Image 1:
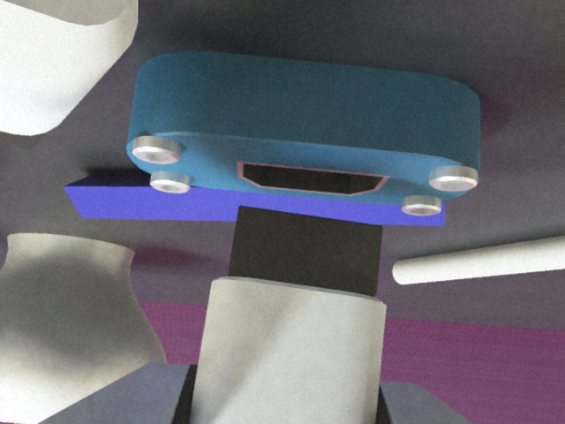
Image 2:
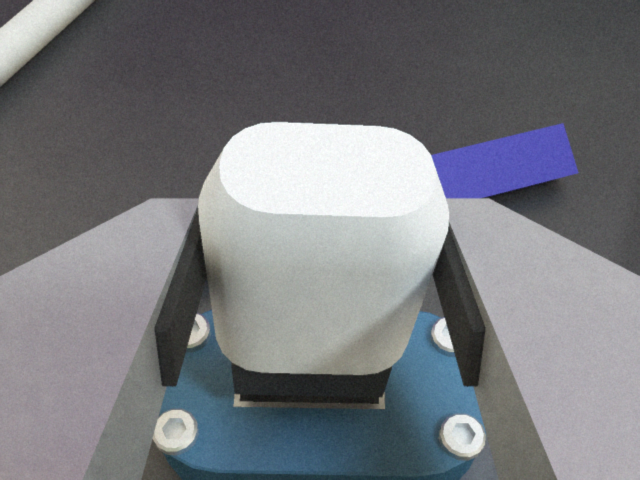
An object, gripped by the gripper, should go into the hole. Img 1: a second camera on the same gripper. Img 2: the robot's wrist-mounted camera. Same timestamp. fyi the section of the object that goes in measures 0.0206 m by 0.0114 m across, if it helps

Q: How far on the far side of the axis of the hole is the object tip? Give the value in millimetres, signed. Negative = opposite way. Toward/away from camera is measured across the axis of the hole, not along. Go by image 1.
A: -2
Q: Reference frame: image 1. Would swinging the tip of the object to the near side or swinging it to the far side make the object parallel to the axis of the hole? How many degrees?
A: 2 deg to the near side
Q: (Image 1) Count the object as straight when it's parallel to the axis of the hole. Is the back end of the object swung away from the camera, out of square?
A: No
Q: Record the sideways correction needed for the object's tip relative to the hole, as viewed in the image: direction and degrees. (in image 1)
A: Left, 3°
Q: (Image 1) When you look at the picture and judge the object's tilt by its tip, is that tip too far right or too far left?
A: The tip is too far right.
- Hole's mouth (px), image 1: (309, 180)
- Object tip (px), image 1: (307, 224)
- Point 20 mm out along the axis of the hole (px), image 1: (300, 309)
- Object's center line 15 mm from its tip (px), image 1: (294, 324)
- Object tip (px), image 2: (309, 359)
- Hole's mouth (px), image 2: (310, 367)
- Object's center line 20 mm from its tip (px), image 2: (316, 288)
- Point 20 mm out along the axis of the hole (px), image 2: (308, 300)
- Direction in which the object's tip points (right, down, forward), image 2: [-0.06, 0.57, 0.82]
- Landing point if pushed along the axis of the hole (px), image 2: (309, 381)
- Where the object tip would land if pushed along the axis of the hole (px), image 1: (311, 176)
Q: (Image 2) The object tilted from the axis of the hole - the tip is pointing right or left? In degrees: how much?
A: 3 deg left
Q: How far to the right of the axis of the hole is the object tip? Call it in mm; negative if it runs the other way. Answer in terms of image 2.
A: 0
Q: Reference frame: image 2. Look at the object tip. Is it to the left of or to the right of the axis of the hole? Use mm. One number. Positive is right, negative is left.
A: 0
